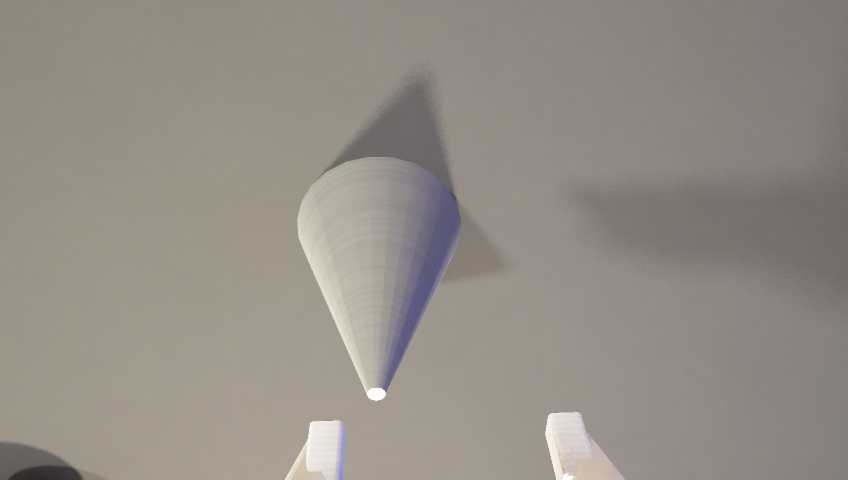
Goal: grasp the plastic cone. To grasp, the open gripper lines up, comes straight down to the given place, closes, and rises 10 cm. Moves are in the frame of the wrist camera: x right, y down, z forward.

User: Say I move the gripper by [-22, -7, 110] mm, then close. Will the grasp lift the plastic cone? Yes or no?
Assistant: Yes

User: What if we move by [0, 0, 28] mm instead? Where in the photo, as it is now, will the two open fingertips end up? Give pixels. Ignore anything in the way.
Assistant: [357, 398] and [526, 393]

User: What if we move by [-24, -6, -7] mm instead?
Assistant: [224, 414] and [438, 406]

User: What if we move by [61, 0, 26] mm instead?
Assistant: [590, 400] and [758, 395]

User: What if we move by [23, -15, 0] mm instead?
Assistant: [449, 360] and [649, 354]

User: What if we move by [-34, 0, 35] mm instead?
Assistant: [238, 392] and [401, 387]

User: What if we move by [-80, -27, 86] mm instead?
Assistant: [148, 281] and [276, 277]

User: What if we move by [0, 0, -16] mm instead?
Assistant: [334, 454] and [561, 446]
